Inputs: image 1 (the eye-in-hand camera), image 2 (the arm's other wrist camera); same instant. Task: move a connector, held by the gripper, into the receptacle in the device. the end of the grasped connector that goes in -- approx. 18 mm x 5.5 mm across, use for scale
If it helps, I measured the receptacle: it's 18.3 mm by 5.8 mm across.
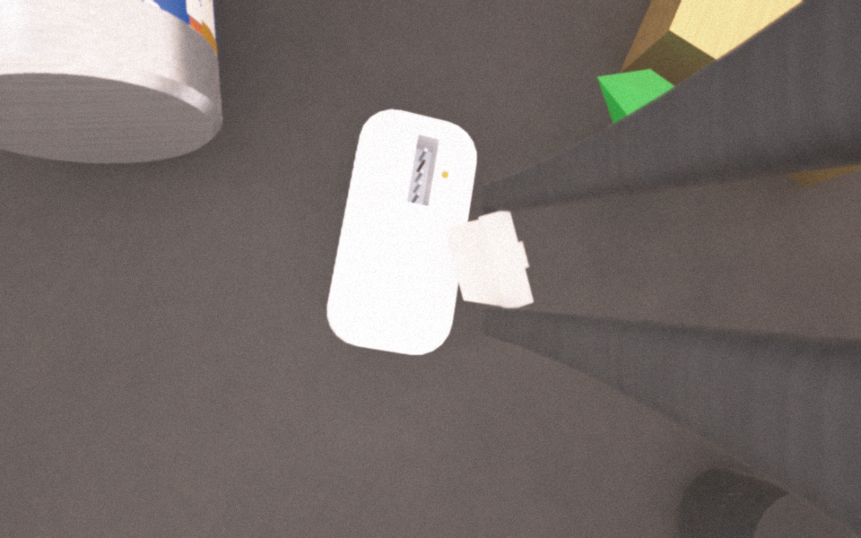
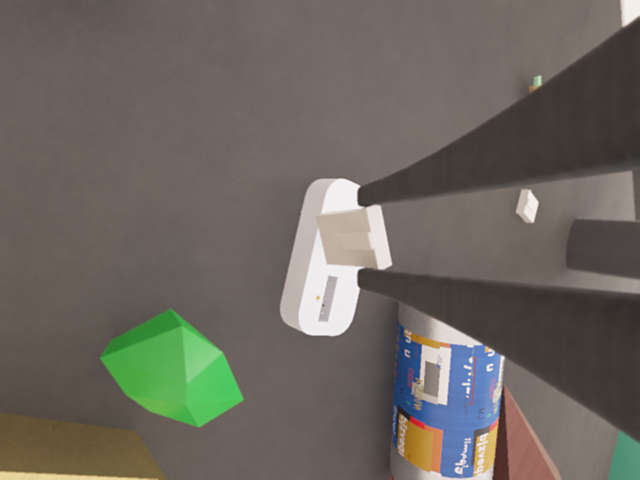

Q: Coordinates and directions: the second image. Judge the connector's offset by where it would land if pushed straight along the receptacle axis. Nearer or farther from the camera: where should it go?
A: farther
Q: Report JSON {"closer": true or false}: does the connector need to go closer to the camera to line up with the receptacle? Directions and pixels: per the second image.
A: {"closer": false}
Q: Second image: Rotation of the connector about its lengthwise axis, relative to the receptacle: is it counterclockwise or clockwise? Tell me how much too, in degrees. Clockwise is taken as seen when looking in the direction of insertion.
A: 27 deg counterclockwise
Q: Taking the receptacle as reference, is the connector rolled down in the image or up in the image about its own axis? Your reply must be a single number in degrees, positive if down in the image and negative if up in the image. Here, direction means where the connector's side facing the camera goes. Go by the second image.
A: 27
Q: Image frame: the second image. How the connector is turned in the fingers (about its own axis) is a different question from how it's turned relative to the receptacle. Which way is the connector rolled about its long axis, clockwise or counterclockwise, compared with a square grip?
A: counterclockwise
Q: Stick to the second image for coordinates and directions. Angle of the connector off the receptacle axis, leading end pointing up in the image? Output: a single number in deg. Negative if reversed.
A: -6
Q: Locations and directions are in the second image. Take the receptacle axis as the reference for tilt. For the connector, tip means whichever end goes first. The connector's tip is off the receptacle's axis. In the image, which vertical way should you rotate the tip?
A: Up
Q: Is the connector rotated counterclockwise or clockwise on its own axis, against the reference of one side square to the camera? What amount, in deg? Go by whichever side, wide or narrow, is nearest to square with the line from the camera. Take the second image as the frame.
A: 15 deg counterclockwise
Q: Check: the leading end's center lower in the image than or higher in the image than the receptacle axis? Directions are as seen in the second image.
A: higher
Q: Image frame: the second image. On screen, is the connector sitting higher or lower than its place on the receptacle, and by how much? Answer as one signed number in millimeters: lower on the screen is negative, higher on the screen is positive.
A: +21.6 mm
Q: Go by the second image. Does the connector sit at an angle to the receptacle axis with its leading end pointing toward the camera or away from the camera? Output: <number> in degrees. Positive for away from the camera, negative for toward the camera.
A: 6
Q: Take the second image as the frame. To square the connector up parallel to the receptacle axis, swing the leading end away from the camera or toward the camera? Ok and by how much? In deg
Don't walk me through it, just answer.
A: 6 deg toward
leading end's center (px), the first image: (464, 261)
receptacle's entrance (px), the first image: (423, 170)
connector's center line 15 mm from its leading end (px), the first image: (487, 260)
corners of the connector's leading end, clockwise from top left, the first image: (444, 228), (464, 222), (483, 293), (463, 300)
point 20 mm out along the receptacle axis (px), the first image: (441, 142)
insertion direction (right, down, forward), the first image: [-0.21, 0.13, 0.97]
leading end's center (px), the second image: (326, 238)
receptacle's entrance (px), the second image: (328, 299)
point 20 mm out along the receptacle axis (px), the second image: (367, 312)
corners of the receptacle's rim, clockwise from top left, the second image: (328, 275), (338, 276), (328, 322), (317, 321)
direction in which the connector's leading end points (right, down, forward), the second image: [-0.62, 0.00, 0.78]
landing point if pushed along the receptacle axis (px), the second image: (317, 236)
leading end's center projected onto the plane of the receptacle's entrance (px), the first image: (458, 264)
